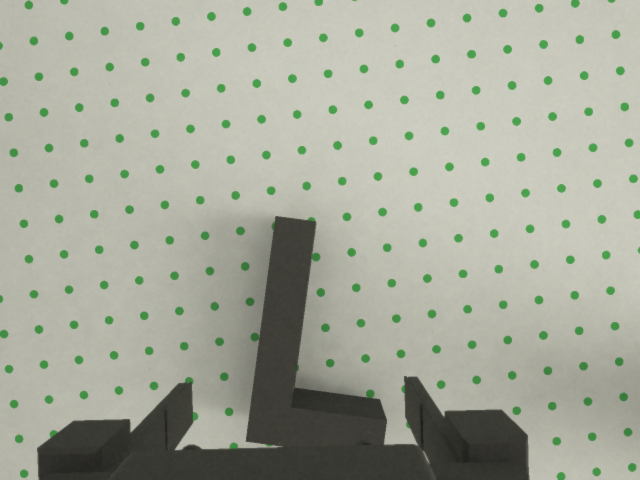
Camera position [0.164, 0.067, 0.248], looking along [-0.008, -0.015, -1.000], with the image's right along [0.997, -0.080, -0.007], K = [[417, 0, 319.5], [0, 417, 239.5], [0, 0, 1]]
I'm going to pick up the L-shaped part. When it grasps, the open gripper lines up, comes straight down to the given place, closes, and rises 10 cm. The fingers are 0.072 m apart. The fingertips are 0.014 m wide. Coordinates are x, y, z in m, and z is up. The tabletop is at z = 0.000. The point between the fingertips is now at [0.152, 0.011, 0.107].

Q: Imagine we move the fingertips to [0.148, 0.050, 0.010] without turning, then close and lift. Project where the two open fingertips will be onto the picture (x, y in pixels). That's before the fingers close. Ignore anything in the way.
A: [233, 266] and [359, 263]

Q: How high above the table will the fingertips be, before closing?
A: 0.010 m

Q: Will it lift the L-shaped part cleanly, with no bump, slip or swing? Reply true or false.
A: true

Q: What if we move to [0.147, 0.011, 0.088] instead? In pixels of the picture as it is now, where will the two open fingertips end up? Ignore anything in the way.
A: [196, 382] and [383, 377]

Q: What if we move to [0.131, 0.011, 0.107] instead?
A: [131, 406] and [342, 401]

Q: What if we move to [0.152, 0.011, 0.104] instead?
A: [195, 398] and [402, 393]

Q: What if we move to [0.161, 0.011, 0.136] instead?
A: [193, 441] and [458, 434]
